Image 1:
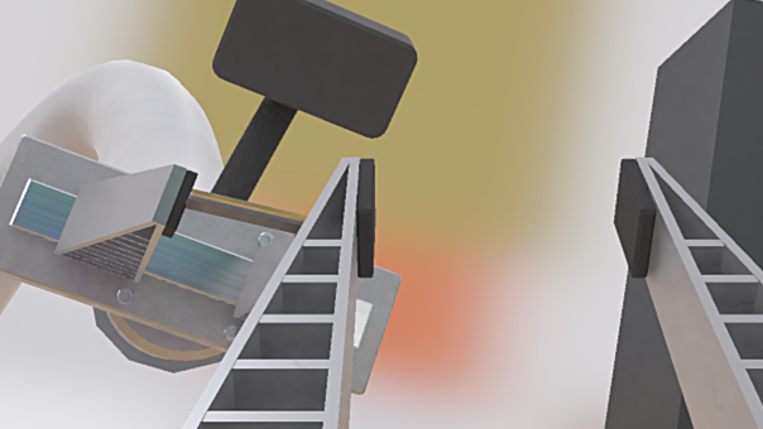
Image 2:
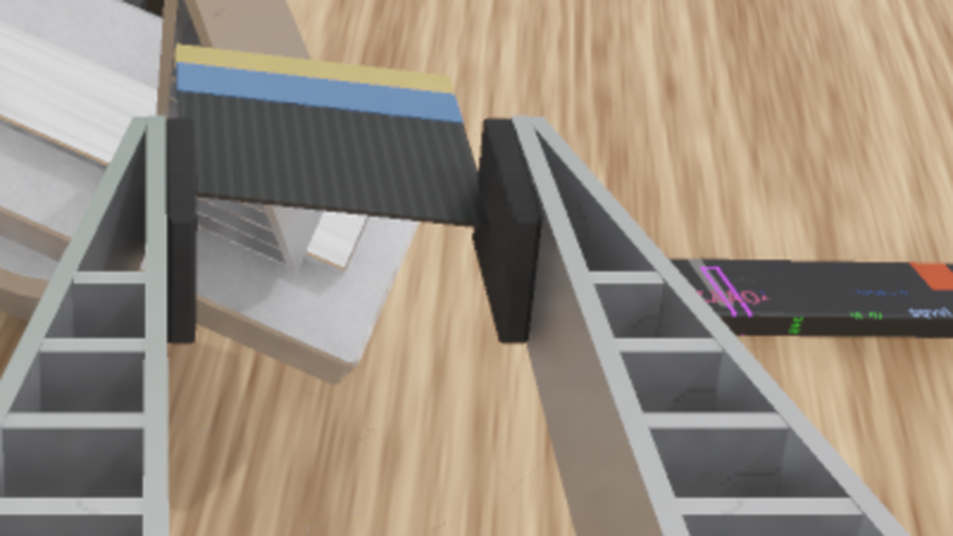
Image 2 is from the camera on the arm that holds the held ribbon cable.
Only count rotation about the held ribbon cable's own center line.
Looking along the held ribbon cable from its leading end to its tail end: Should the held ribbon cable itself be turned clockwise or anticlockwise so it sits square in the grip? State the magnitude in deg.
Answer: clockwise, 7°
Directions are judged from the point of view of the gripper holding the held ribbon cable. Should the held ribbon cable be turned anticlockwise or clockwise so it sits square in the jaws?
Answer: anticlockwise
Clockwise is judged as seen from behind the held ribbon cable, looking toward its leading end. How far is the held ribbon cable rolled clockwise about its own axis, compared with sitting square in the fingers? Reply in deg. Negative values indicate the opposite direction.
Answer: 7
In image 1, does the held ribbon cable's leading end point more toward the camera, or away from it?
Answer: toward
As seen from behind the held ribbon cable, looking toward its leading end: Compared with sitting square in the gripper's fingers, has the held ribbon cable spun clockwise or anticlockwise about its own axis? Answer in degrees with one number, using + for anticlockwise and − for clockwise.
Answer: -7
